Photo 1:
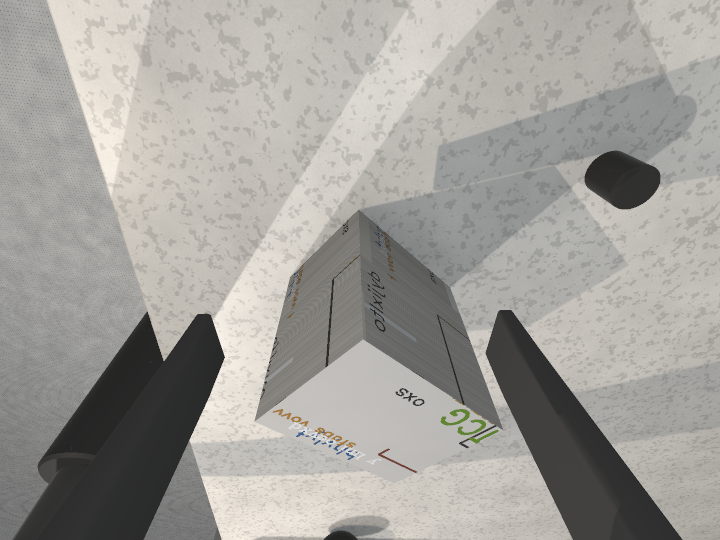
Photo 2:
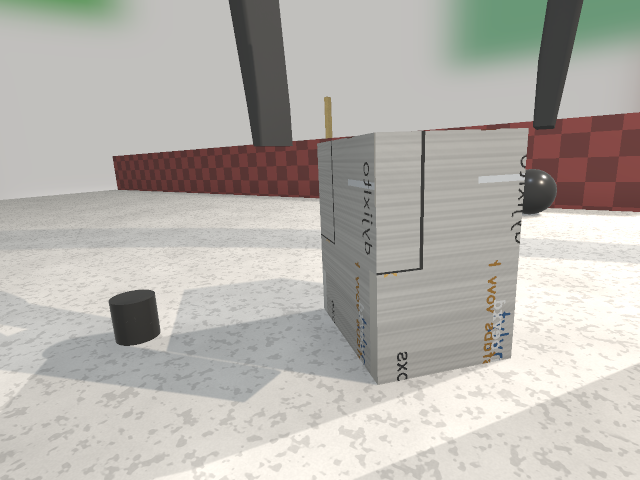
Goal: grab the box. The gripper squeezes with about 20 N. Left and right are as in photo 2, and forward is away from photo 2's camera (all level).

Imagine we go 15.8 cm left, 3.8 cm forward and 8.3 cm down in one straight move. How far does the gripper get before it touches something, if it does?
All the way
